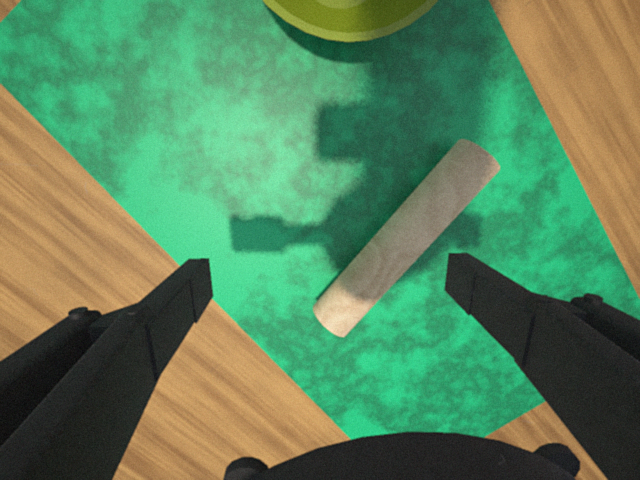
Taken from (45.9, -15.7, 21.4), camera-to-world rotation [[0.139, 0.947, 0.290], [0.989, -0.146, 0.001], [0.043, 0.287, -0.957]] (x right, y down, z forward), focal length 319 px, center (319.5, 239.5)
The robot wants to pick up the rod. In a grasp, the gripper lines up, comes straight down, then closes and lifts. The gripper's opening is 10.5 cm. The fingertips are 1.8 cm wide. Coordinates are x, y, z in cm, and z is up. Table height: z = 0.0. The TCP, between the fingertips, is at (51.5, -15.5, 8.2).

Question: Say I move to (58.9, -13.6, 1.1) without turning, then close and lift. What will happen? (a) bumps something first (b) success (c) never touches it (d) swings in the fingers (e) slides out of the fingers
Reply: e
